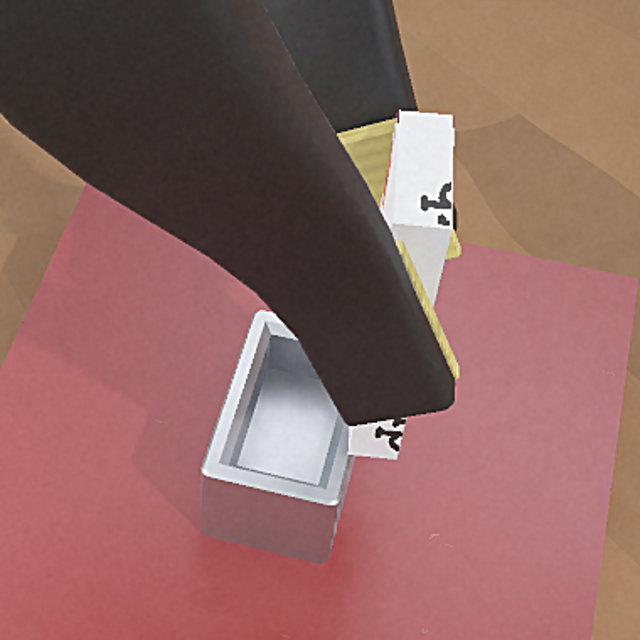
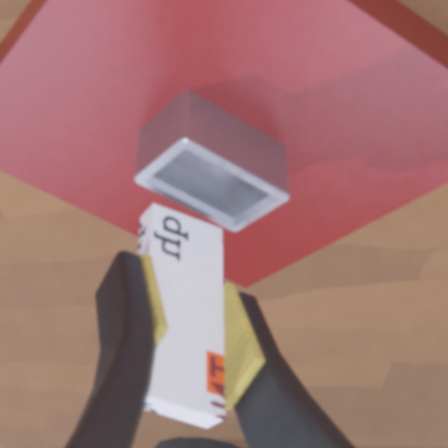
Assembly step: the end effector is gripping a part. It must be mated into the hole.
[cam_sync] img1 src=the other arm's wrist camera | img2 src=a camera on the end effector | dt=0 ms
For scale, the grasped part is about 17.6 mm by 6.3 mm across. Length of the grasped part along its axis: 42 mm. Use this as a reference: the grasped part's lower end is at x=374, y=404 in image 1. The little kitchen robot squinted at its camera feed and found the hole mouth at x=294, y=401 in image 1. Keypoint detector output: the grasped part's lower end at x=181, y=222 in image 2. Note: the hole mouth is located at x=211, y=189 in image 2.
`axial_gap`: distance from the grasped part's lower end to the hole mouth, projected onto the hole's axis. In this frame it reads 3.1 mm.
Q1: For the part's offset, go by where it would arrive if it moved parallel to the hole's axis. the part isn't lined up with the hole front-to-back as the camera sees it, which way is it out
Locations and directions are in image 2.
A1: back, away from the camera

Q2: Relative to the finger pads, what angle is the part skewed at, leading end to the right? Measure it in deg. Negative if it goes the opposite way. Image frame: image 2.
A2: 0

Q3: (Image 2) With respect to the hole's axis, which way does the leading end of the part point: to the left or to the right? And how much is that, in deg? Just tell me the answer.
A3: 0°

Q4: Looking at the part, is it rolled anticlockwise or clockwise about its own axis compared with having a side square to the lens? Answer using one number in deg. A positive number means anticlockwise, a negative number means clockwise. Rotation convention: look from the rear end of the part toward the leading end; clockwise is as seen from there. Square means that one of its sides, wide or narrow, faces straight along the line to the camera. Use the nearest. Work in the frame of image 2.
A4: -28

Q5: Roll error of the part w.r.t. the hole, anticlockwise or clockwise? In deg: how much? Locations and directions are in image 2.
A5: anticlockwise, 9°

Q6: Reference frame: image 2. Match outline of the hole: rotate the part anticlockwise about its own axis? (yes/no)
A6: no
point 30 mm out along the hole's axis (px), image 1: x=314, y=245
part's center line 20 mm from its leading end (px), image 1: x=395, y=303
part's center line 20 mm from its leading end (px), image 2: x=178, y=302
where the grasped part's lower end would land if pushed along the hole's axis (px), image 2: x=181, y=211
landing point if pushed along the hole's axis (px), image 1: x=372, y=418
